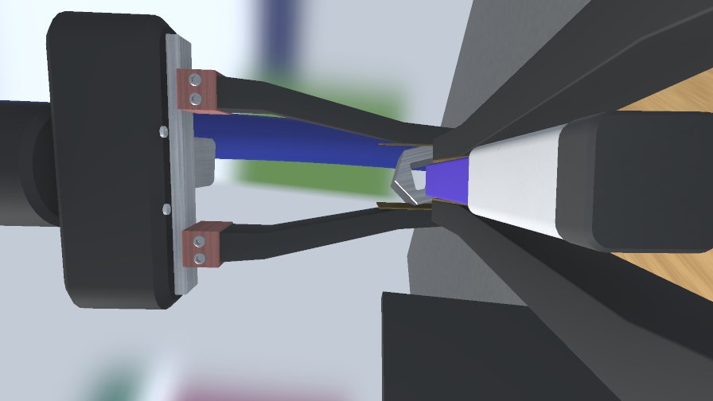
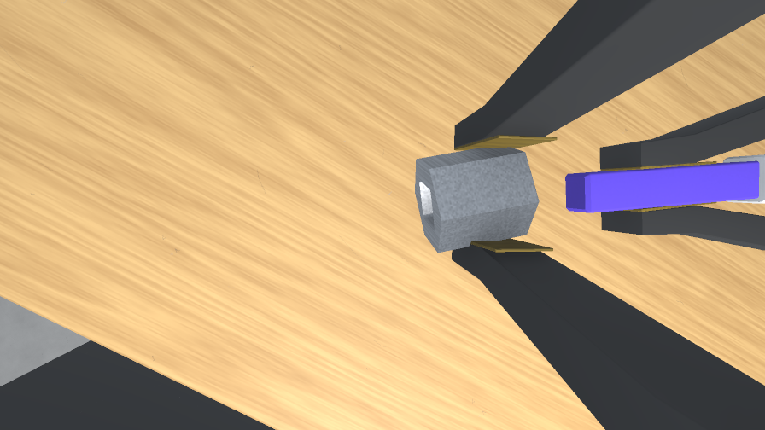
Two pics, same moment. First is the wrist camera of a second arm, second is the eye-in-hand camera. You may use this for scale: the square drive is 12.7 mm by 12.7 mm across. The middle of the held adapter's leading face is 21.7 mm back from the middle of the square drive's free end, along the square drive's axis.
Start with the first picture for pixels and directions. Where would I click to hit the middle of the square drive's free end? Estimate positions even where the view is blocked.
(440, 180)
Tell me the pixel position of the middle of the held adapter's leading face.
(426, 173)
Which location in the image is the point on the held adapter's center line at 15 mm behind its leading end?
(421, 177)
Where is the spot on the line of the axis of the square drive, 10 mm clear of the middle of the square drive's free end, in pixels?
(435, 180)
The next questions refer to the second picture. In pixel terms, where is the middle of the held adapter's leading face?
(515, 188)
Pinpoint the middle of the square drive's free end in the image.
(575, 193)
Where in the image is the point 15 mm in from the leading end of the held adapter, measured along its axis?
(469, 196)
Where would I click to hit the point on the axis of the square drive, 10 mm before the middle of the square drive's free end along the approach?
(546, 195)
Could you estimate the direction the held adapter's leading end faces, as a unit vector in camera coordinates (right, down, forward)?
[0.98, -0.18, 0.12]
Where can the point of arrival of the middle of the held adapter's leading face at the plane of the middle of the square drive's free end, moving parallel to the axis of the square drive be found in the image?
(577, 183)
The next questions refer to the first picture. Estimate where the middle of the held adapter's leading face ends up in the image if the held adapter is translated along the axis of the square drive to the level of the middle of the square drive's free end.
(436, 172)
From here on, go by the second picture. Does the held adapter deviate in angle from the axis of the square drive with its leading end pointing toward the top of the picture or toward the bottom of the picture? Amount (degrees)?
6 degrees up
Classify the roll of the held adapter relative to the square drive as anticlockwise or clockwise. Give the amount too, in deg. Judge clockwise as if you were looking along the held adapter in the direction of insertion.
14 degrees clockwise
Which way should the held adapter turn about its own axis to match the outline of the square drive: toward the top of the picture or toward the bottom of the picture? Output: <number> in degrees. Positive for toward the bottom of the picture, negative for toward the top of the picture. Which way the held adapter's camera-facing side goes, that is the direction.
-14
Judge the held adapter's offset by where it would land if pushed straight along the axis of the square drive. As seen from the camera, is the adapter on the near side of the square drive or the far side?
near
